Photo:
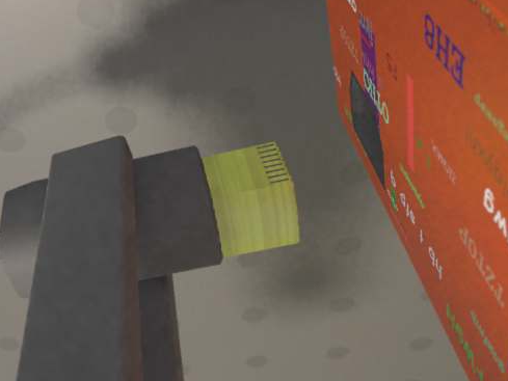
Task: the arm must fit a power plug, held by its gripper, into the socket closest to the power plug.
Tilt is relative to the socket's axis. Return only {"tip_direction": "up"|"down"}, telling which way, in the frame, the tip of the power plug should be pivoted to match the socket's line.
{"tip_direction": "up"}
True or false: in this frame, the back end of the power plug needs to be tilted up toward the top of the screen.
False
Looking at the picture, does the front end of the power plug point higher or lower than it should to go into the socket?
lower
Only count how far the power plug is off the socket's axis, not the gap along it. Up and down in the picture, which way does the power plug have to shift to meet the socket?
Up
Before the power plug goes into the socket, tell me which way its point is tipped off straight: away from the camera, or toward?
Away
